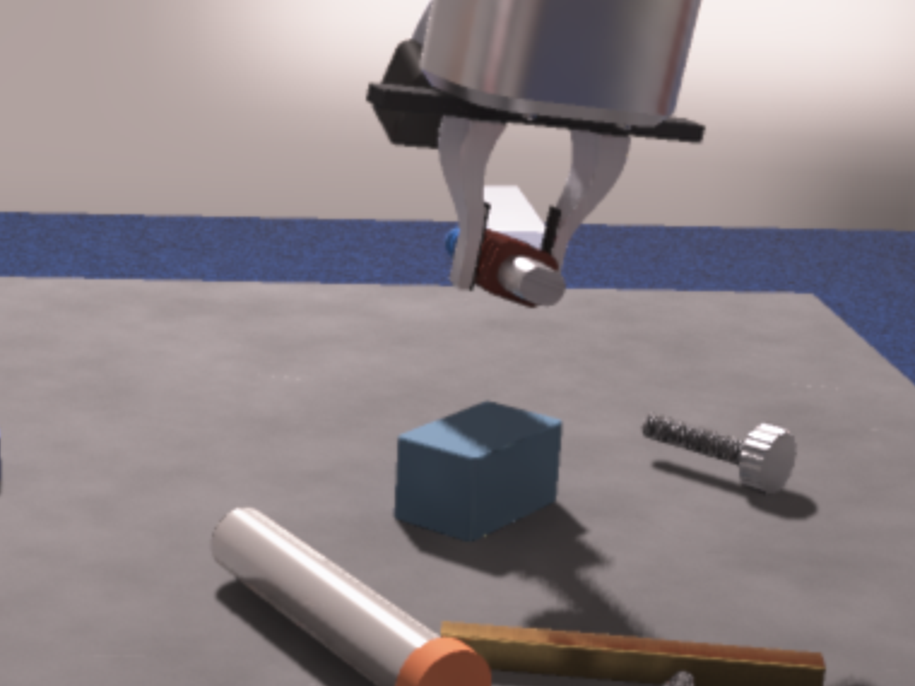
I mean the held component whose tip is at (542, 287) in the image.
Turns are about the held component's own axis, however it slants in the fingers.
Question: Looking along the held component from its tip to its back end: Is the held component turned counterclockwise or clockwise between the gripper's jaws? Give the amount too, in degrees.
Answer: Clockwise, 13°
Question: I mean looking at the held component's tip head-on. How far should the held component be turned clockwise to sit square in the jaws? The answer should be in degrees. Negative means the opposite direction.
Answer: -13
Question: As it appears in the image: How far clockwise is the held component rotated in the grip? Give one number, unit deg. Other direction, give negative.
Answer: +13
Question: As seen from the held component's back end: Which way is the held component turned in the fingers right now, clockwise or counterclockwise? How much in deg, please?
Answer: Counterclockwise, 13°
